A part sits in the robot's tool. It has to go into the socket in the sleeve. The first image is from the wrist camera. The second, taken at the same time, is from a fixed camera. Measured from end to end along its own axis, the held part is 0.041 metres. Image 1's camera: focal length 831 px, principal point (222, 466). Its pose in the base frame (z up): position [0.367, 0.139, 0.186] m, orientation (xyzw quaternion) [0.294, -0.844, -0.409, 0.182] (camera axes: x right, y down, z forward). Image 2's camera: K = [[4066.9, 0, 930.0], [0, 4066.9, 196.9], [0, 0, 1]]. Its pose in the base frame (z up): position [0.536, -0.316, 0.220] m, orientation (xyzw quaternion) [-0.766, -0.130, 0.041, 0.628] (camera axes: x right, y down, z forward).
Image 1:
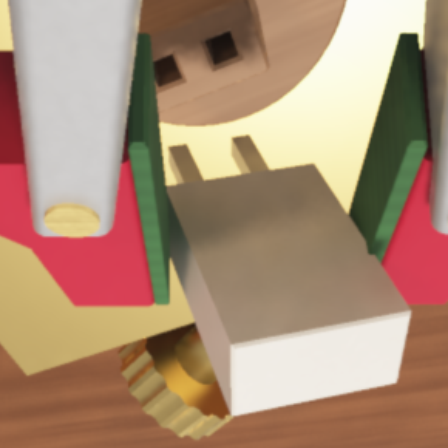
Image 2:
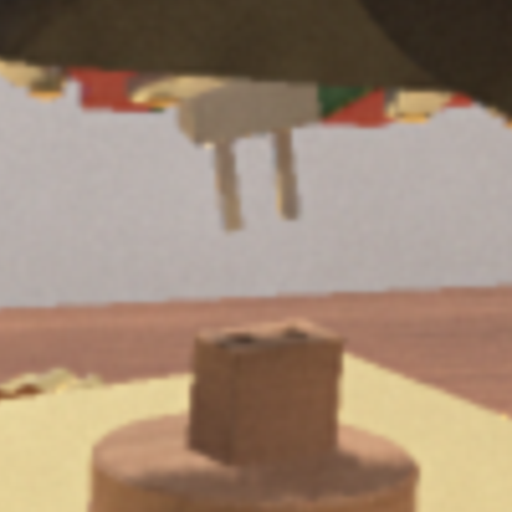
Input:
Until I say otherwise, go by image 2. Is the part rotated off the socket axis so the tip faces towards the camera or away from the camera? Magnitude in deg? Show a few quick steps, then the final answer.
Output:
If it were straight, the part would be seen about 77° from end-on
It's seen about 70° from end-on
Its tail end leans 77 - 70 = 7° towards the camera, so its tip points away from the camera
Final answer: 7° away
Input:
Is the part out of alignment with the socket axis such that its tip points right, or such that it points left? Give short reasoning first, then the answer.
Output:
Tip at (260, 223)
10 mm back along its center line: (252, 153)
If it were straight, that would be at (265, 150)
The difference has a component of 12.8 px left
At about 7.58 px/mm, that's 12.8 / 7.58 = 1.7 mm
Its tail end leans asin(1.7 / 10) = 10° that way, so its tip points right
Final answer: Right
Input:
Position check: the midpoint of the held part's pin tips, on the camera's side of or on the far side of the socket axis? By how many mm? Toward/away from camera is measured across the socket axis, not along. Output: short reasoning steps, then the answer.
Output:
Image 2: tip at (260, 223), socket at (269, 333)
Image 1: tip at (209, 149), socket at (193, 61)
Let g be the gap along the axis, d the offset away from image 2's camera, and s the offset to the right in image 2
s ≈ -2.2 mm
In image 2 it looks 14.8 mm out along the axis: 0.97 g + 0.25 d = 14.8
In image 1 it looks 9.9 mm out along the axis: 0.46 g + 0.83 d - 0.32 s = 9.9
Solving: g = 14.5 mm, d = 3.1 mm
Final answer: 3.1 mm to the far side
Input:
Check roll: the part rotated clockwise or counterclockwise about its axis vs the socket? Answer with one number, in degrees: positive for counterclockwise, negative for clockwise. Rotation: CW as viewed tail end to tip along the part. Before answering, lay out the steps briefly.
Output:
Across its tip, its midline runs from (223, 230) to (298, 215)
Matched to the socket, that would run from (229, 234) to (291, 212)
So it's rolled about 20° clockwise
Final answer: -20
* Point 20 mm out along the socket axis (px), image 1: (201, 148)
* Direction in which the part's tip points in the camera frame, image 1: [-0.26, -0.73, 0.63]
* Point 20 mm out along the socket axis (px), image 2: (279, 189)
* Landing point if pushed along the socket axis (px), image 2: (253, 327)
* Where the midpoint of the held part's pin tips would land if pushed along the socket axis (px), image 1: (202, 87)
